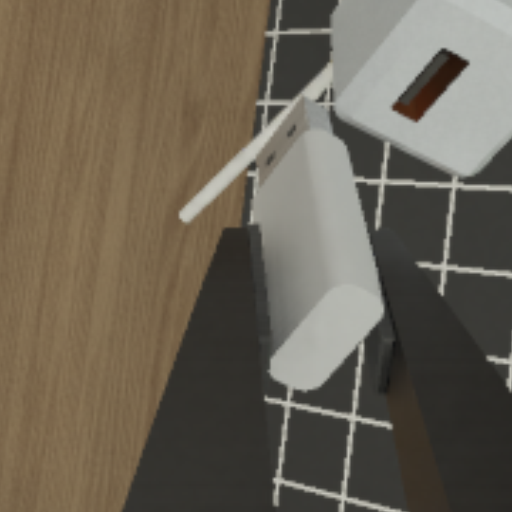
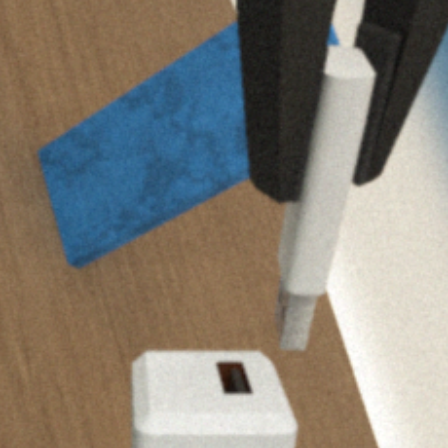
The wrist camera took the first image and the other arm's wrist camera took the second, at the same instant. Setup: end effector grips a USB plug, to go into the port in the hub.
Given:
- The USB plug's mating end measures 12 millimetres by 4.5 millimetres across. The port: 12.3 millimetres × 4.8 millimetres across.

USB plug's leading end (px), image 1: (291, 133)
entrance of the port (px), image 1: (429, 85)
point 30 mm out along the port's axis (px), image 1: (450, 235)
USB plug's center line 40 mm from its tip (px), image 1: (319, 303)
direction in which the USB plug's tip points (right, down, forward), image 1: [-0.03, -0.54, 0.84]
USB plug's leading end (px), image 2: (288, 332)
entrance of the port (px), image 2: (233, 377)
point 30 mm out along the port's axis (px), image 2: (250, 194)
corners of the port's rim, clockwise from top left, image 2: (215, 361), (242, 361), (253, 394), (223, 394)
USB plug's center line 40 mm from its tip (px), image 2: (334, 107)
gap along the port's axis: 1.2 mm
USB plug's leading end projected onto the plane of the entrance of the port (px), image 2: (288, 338)
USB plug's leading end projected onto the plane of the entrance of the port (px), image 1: (291, 128)
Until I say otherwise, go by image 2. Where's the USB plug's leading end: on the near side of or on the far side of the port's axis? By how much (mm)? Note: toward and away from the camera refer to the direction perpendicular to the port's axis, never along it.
far side, 18.6 mm
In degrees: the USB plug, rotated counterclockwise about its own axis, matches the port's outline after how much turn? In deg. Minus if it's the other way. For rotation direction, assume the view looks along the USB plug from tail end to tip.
3.2
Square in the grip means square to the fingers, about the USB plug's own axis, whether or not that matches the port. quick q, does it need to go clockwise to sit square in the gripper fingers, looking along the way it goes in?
no
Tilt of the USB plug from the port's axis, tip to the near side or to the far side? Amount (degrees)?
far side, 10.4 degrees
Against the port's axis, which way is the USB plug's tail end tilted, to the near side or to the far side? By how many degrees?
near side, 10.4 degrees
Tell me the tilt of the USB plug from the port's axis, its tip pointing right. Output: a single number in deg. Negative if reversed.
-3.0
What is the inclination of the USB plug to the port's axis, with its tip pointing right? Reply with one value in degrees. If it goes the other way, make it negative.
-3.0
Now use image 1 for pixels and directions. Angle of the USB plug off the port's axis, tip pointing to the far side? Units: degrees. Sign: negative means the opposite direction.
9.2
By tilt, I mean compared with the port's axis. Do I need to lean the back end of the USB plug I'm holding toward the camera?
No.
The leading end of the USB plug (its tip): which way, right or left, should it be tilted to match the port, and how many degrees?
Right, 5.8°
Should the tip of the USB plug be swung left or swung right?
It should be swung right.
